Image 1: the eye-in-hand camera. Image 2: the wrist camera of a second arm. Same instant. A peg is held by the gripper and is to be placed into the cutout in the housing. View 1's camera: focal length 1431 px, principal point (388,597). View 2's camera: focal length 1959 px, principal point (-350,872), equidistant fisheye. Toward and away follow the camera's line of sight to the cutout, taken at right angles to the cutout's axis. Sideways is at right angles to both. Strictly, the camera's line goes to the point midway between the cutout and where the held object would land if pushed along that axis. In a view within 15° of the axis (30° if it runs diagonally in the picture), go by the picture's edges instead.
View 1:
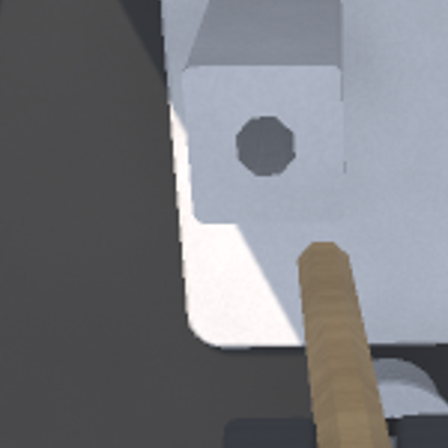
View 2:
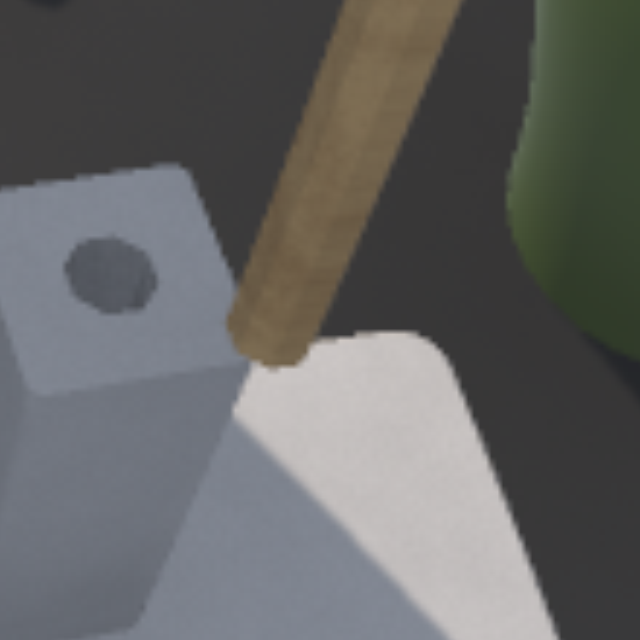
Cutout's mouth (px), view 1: (265,146)
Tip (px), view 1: (323,267)
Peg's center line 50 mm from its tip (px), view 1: (345,400)
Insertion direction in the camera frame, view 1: [-0.03, -0.55, 0.83]
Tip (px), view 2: (269,332)
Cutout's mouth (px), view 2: (111,275)
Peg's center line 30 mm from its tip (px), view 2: (374,74)
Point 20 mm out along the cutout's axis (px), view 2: (151,135)
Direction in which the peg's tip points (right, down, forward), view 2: [0.01, 0.37, 0.93]
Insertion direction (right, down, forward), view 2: [0.05, 0.28, 0.96]
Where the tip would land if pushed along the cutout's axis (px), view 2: (242,393)
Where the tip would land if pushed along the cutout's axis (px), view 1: (324,242)

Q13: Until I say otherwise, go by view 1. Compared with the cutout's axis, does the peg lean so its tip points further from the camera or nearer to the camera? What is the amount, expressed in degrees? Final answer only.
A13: Further, 5.0°

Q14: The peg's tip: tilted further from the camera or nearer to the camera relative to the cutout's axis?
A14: Further

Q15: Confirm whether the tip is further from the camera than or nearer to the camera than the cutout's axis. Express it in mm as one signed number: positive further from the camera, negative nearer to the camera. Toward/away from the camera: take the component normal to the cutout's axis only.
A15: 13

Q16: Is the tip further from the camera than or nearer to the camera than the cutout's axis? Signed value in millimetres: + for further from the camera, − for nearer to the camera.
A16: 13

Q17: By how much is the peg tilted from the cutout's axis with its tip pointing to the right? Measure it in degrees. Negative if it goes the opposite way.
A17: -2.6

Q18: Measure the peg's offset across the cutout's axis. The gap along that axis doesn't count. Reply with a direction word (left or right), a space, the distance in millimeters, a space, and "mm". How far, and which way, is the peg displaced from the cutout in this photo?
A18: right 9 mm
